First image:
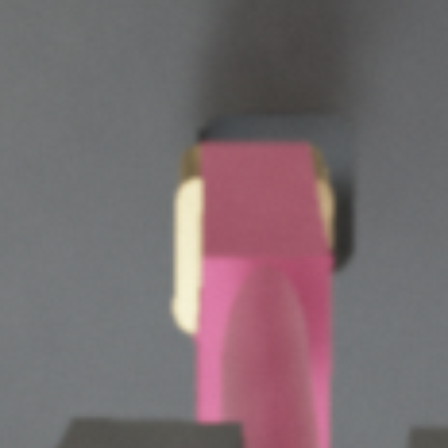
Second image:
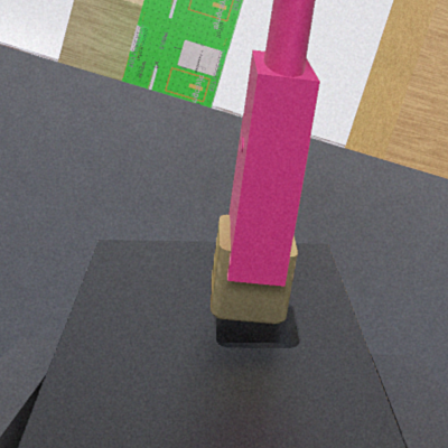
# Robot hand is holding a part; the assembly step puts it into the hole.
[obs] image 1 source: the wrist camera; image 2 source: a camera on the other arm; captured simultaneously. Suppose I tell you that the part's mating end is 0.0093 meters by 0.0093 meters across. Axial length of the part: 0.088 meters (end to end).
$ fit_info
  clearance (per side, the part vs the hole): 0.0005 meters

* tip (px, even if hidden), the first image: [250, 213]
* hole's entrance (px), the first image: [275, 193]
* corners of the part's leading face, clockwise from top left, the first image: [183, 146], [319, 146], [317, 280], [181, 282]
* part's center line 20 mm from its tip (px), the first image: [258, 310]
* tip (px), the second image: [246, 300]
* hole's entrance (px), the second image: [256, 323]
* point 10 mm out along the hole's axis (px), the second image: [260, 251]
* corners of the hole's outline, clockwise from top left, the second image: [215, 301], [291, 302], [301, 347], [216, 346]
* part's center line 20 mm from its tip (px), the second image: [270, 152]
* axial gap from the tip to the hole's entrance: 3.6 mm
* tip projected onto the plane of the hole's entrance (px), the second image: [245, 325]
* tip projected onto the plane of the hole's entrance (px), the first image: [254, 202]
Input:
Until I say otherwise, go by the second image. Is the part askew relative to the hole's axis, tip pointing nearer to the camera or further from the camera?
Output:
further
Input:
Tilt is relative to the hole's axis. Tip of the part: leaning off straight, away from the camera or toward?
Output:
Away
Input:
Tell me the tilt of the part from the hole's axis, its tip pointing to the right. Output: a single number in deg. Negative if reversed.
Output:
-5
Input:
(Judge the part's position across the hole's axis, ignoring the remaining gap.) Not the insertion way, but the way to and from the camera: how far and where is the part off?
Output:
0.7 mm too close to the camera
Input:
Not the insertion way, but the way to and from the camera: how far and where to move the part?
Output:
0.7 mm farther from the camera
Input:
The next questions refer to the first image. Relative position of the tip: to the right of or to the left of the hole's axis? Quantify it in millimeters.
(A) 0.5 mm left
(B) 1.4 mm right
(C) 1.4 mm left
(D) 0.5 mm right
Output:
C
